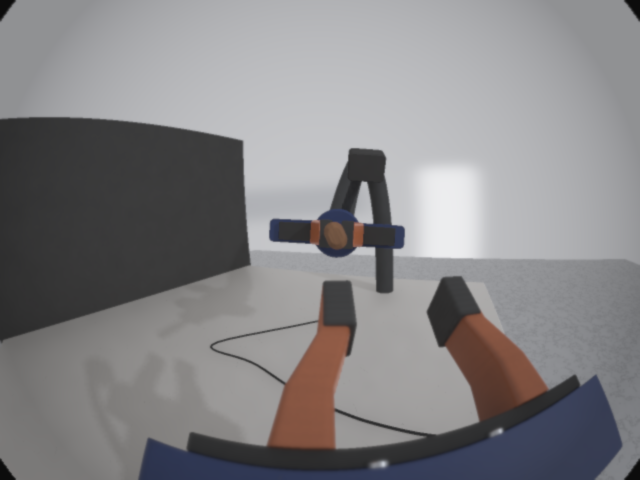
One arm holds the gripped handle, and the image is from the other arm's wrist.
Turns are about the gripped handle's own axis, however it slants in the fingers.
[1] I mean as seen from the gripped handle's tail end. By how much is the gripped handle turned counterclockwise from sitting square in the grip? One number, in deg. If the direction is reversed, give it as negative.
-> -27

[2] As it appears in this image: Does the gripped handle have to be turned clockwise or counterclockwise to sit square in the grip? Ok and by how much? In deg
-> 27° clockwise

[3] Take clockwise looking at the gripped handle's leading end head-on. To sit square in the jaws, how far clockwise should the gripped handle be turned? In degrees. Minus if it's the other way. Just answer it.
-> 27
